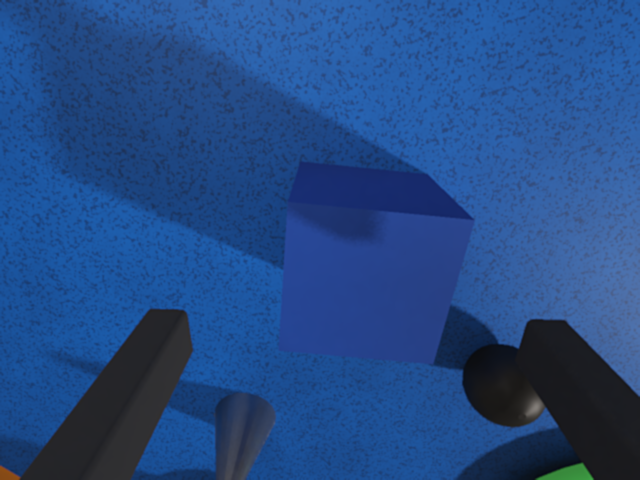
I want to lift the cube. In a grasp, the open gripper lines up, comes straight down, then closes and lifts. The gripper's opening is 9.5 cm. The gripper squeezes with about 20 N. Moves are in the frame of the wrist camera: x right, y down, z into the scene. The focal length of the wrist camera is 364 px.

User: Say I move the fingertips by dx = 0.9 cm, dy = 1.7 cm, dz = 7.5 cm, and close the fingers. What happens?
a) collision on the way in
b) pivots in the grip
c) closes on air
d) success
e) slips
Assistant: c
